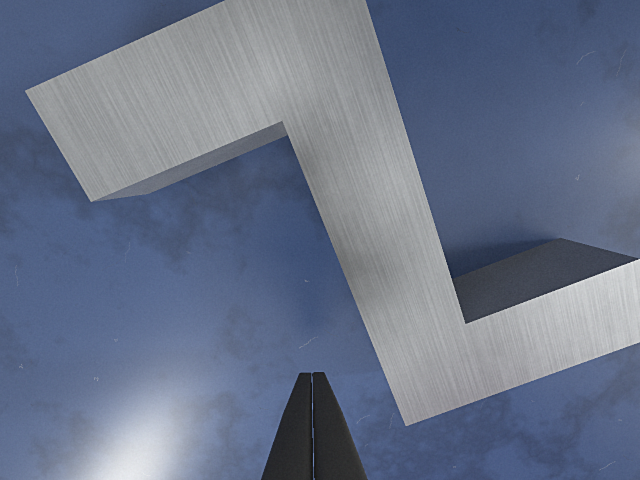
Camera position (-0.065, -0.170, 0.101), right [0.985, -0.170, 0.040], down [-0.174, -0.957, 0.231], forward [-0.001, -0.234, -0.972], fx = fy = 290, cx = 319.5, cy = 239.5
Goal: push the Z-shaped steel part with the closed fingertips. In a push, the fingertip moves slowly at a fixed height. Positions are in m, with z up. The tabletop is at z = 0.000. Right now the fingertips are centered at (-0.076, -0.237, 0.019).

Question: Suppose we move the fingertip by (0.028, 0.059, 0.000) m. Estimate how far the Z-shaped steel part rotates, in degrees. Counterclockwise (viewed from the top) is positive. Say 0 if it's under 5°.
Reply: 0

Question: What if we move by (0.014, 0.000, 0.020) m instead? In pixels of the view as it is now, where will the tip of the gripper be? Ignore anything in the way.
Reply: (364, 429)

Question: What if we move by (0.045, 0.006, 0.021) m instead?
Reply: (485, 393)
